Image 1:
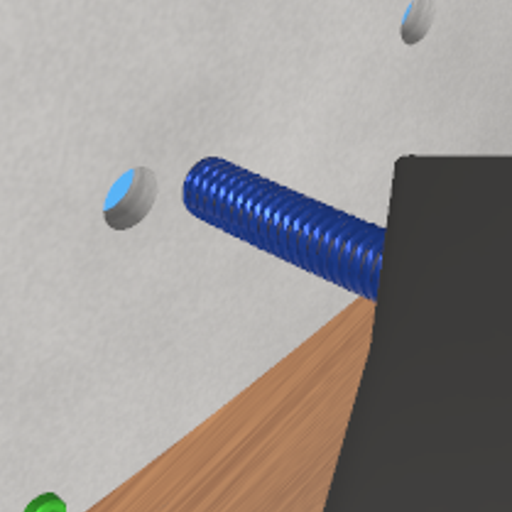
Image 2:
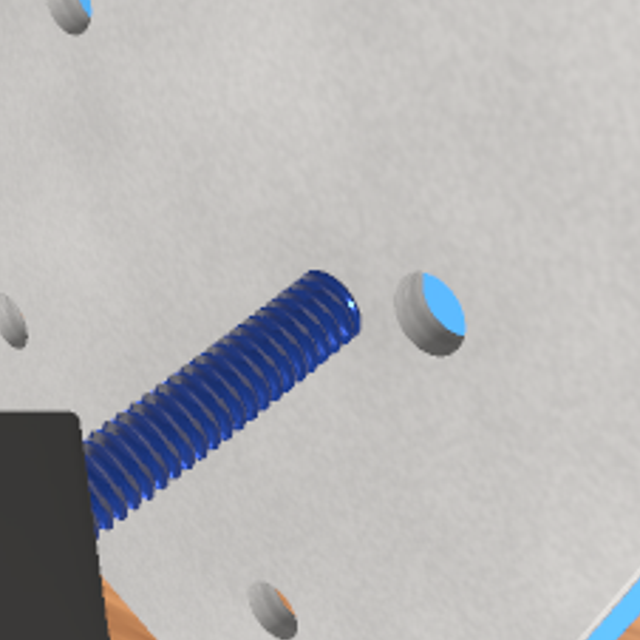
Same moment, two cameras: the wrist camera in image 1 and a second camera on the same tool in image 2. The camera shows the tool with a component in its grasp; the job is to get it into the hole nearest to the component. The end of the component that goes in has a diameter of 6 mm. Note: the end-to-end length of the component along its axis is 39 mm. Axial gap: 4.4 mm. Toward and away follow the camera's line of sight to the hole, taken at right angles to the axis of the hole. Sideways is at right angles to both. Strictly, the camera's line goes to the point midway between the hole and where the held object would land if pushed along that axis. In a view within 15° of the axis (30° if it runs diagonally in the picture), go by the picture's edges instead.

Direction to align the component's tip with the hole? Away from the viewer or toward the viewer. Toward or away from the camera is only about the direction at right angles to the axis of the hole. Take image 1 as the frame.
Toward
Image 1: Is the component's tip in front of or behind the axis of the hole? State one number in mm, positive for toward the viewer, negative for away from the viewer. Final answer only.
-2
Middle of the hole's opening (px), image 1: (131, 198)
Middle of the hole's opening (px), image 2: (428, 314)
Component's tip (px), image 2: (333, 302)
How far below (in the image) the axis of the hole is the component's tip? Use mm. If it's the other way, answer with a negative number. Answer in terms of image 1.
-5
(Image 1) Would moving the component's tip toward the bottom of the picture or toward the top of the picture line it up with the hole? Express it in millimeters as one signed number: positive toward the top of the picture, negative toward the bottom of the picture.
-5
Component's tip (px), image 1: (205, 186)
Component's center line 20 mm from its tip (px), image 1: (370, 261)
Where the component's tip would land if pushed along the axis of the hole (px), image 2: (373, 278)
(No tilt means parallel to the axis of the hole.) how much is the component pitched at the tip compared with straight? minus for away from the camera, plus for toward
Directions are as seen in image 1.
-11°
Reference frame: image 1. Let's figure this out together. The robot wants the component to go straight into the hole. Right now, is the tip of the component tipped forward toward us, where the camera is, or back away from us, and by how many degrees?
Back away from us, 11 degrees.
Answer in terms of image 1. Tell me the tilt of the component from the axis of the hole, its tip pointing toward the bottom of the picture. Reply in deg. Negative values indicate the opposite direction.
5
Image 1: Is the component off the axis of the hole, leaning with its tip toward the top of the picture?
No
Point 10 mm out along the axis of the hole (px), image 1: (208, 252)
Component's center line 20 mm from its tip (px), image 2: (116, 468)
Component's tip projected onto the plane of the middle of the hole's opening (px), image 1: (172, 164)
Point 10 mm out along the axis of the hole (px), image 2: (335, 376)
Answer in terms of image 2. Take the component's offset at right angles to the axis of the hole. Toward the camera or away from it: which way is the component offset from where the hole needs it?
Away
